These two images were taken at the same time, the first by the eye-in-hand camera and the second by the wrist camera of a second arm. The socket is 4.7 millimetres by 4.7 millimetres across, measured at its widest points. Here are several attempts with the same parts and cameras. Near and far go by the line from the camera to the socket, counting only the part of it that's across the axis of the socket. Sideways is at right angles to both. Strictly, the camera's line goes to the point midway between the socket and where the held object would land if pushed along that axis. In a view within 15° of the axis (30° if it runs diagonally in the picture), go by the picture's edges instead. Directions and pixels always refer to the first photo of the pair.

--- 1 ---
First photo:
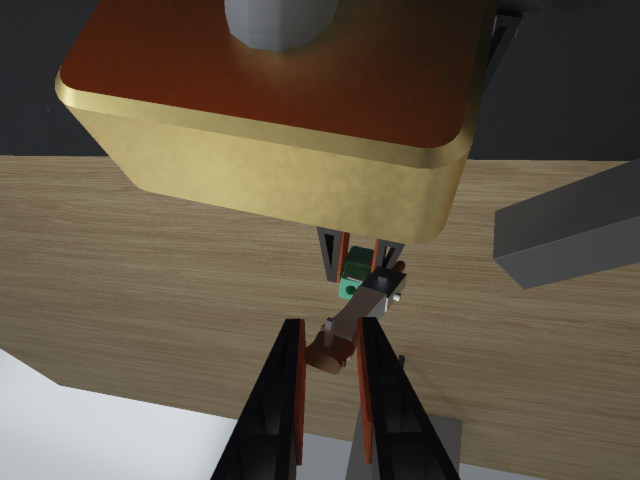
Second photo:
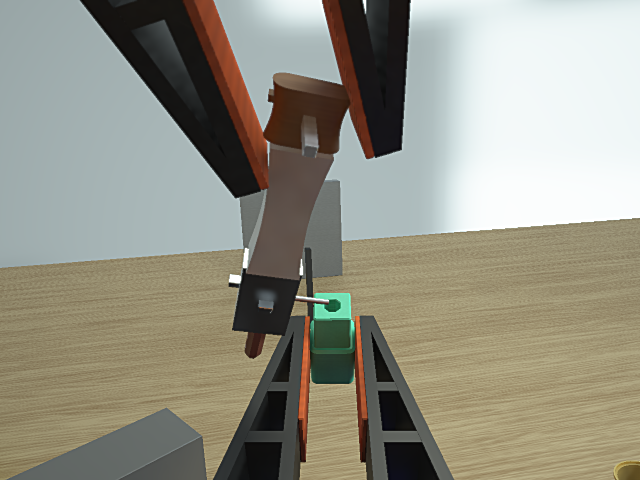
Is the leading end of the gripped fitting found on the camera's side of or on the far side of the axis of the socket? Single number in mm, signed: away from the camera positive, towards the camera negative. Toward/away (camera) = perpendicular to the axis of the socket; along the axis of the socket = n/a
-25.2
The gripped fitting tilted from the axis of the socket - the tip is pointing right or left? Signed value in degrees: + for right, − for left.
14
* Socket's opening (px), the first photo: (351, 290)
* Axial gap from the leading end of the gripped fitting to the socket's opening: 7.5 mm

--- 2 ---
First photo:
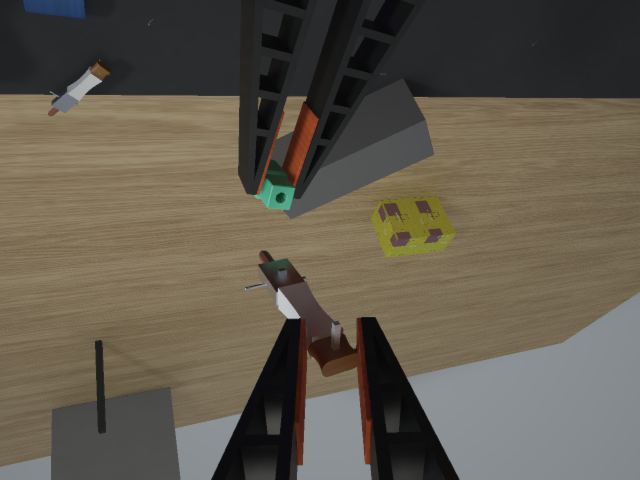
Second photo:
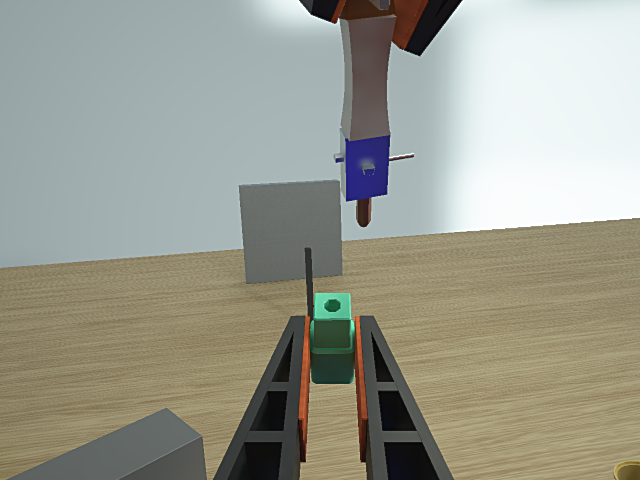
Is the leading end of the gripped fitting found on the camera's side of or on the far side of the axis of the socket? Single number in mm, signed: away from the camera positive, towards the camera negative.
6.8
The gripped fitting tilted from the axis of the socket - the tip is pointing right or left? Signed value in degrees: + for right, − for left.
-3
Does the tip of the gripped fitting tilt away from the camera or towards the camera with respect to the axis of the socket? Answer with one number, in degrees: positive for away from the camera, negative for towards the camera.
0
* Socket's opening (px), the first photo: (281, 197)
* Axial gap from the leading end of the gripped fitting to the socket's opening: 15.6 mm

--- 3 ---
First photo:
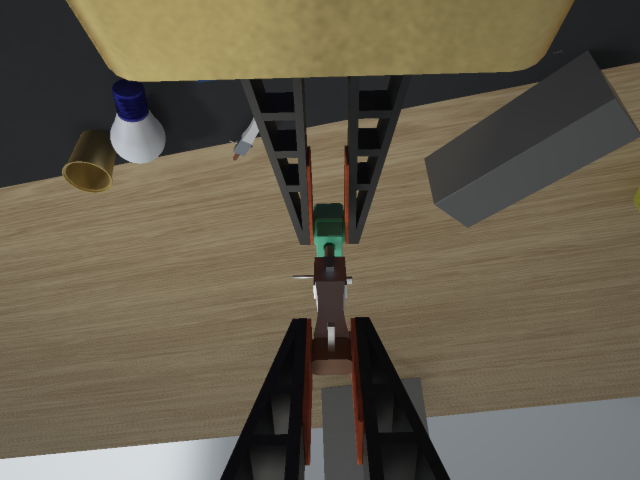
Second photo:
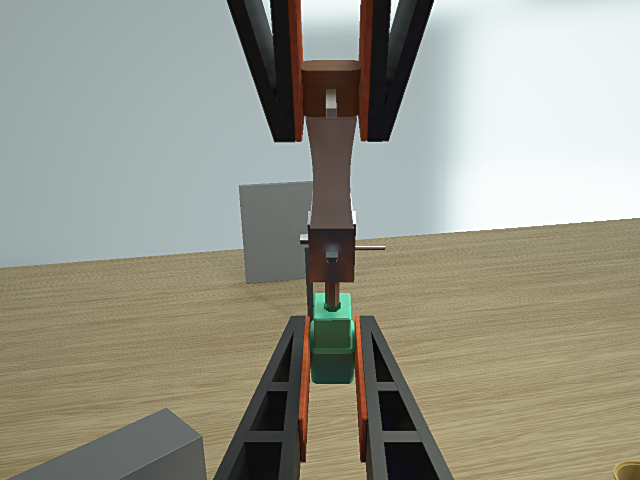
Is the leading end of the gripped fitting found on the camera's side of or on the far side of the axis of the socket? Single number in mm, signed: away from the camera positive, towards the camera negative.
0.0
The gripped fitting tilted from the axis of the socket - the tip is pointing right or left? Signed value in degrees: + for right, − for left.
0
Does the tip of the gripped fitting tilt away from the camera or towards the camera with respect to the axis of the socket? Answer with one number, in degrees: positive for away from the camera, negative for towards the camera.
0
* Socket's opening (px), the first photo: (329, 247)
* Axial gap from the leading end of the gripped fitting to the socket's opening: 0.1 mm
